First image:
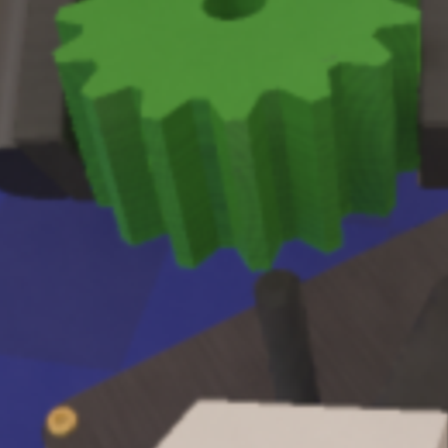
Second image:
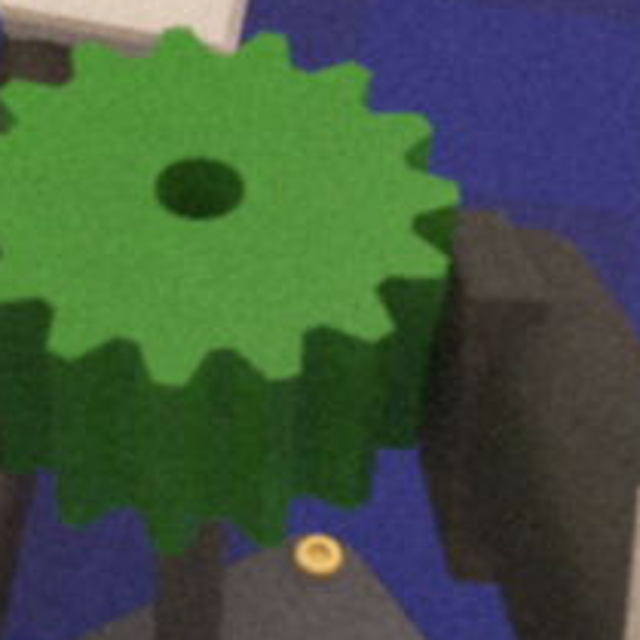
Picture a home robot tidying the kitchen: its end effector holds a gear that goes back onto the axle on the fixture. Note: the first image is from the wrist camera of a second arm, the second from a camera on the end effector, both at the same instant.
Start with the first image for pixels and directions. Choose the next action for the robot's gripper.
It's lined up and straight, so guide it straight on.
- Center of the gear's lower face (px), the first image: (255, 147)
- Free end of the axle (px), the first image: (276, 279)
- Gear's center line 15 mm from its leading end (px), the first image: (240, 45)
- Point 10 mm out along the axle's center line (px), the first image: (267, 228)
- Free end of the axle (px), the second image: (191, 524)
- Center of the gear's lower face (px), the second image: (195, 361)
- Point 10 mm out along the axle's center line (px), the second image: (192, 459)
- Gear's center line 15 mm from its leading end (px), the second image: (198, 240)
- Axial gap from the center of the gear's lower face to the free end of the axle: 23.8 mm
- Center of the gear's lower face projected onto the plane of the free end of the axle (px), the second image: (191, 524)
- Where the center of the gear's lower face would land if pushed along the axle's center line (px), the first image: (276, 279)
